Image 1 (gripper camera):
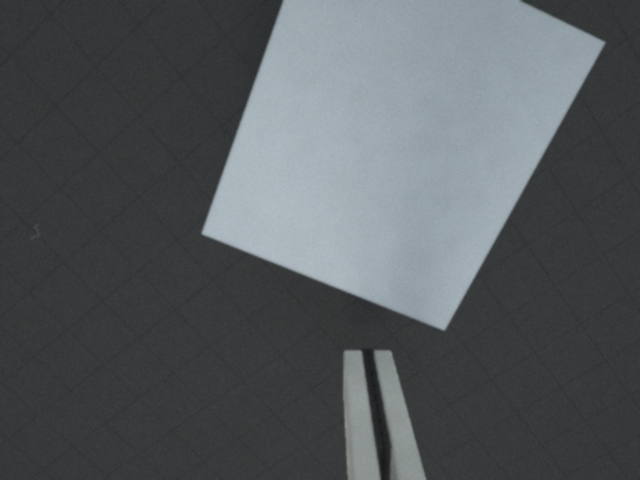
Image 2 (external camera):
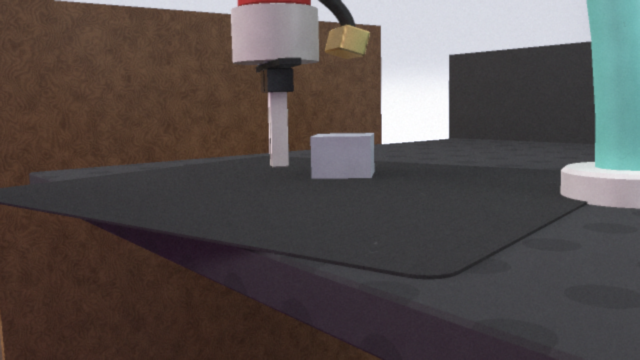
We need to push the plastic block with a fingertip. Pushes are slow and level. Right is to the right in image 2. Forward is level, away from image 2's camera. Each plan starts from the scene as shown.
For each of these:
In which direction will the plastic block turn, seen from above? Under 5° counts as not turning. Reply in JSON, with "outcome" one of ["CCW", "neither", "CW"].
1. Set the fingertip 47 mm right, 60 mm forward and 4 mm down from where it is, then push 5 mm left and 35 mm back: {"outcome": "CCW"}
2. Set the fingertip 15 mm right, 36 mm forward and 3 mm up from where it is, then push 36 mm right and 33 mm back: {"outcome": "CCW"}
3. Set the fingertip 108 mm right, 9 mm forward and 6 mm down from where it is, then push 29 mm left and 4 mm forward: {"outcome": "neither"}
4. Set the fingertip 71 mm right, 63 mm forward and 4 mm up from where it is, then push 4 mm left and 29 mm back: {"outcome": "neither"}
